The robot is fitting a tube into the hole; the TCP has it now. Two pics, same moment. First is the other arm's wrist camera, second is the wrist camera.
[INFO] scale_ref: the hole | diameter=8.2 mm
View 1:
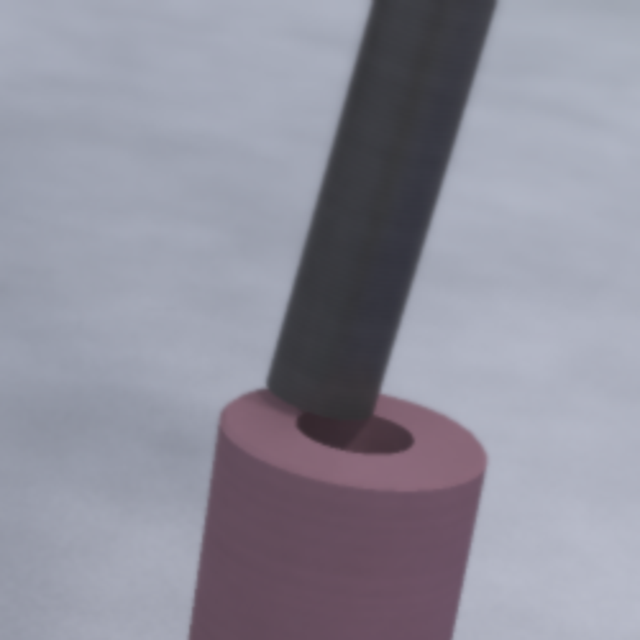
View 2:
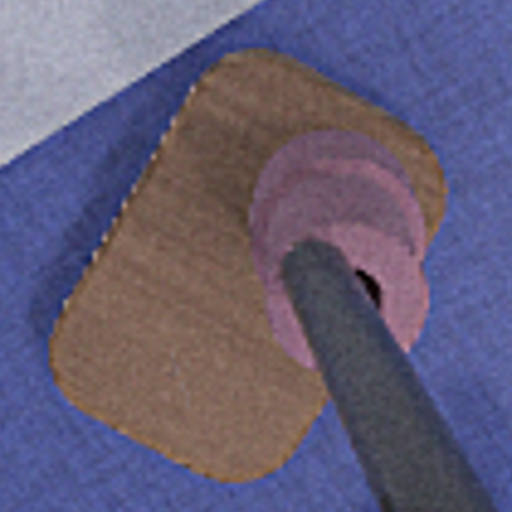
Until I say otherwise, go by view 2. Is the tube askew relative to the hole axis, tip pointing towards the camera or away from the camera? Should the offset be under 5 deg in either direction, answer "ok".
ok

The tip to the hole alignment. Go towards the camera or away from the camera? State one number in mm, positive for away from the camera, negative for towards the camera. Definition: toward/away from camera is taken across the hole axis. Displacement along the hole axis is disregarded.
4

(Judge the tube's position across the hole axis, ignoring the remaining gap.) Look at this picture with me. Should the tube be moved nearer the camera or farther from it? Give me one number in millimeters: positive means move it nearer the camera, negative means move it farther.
-4 mm
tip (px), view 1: (320, 395)
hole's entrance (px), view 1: (354, 431)
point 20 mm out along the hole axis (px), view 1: (404, 140)
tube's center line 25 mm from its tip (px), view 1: (422, 42)
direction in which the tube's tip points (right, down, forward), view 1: [-0.27, 0.86, 0.44]
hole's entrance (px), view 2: (347, 301)
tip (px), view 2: (315, 273)
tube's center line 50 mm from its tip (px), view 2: (400, 438)
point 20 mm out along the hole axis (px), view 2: (356, 363)
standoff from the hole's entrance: 1 mm
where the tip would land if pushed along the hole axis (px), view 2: (314, 271)
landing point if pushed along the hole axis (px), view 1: (318, 404)
